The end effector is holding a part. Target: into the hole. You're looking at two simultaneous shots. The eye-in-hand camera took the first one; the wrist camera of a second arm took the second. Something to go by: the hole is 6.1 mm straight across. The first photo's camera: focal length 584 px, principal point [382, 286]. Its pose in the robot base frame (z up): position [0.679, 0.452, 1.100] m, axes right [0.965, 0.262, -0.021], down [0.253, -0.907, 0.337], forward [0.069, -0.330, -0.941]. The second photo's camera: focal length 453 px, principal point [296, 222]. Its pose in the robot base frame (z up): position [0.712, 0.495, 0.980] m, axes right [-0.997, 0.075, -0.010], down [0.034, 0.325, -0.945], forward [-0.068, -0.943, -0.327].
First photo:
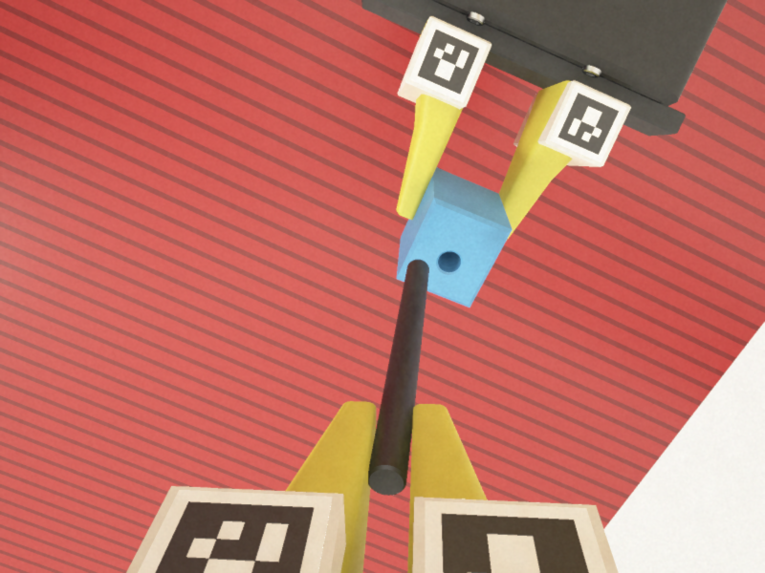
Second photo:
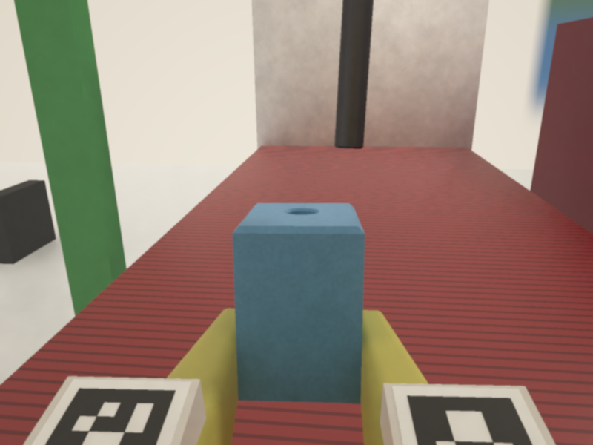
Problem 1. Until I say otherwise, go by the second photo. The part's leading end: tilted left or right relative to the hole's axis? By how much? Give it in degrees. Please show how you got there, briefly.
Leading end at [348, 148]
20 mm back along its center line: [355, 35]
If it were straight, that would be at [350, 34]
The difference has a component of 5.3 px right
At about 5.62 px/mm, that's 5.3 / 5.62 = 0.9 mm
Its tail end leans asin(0.9 / 20) = 3° that way, so its leading end points left
Answer: left, 3°
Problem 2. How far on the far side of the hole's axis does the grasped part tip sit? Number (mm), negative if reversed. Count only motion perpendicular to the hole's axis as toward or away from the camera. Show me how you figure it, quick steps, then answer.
The second photo: leading end at [348, 148], hole at [301, 211]
The first photo: leading end at [418, 268], hole at [449, 262]
Let g be the gap along the axis, d the offset away from the second photo's camera, and s the offset to the right in the second photo
s ≈ 8.9 mm
In the second photo it looks 11.8 mm out along the axis: 0.98 g + 0.18 d - 0.01 s = 11.8
In the first photo it looks 0.8 mm out along the axis: 0.41 g + 0.79 d - 0.46 s = 0.8
Solving: g = 12.2 mm, d = -0.1 mm
Answer: -0.1
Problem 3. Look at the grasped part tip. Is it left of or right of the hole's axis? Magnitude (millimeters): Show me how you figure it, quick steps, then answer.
Leading end at [348, 148], hole at [301, 211]
Gap along the axis ≈ 12.1 mm
Pushed straight in, it lands at [347, 211]
Its miss has a component of 46.0 px right
Scale that way ≈ 5.17 px/mm
Offset = 46.0 / 5.17 = 8.9 mm
Answer: right, 8.9 mm
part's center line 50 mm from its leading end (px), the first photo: [399, 392]
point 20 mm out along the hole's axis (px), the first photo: [452, 297]
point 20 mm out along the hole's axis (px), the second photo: [301, 105]
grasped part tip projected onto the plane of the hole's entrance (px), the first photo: [418, 249]
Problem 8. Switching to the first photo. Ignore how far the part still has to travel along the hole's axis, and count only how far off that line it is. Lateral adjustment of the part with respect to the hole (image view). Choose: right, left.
Right
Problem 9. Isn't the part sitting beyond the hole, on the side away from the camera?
No
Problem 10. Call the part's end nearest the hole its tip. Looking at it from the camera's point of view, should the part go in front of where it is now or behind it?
behind
